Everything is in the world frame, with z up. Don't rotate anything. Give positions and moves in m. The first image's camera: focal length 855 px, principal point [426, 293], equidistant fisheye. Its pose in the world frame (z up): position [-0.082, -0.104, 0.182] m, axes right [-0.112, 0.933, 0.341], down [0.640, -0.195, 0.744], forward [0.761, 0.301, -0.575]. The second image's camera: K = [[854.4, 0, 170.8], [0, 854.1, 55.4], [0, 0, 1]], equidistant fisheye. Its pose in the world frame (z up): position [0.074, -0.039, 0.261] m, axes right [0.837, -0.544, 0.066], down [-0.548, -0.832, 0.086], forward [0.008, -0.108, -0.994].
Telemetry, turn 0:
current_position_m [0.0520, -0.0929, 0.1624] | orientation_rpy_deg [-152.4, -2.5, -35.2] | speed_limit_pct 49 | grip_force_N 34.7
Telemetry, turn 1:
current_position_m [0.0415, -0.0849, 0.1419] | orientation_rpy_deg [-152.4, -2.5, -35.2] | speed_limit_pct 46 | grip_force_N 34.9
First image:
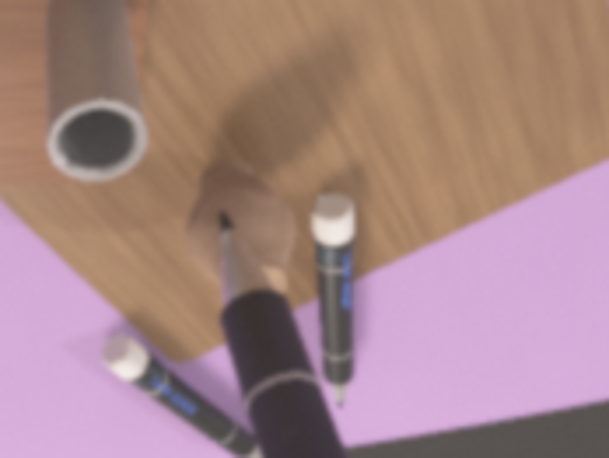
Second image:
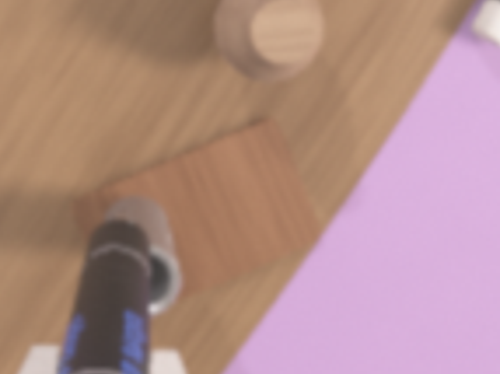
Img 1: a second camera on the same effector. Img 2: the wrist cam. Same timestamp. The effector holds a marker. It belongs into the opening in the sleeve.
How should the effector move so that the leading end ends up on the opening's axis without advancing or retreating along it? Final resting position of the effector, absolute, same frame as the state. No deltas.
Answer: [0.0319, -0.1085, 0.1419]

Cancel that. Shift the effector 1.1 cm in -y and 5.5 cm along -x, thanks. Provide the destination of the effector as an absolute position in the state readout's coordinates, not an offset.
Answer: [-0.0135, -0.0959, 0.1419]

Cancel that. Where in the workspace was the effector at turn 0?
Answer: [0.0520, -0.0929, 0.1624]
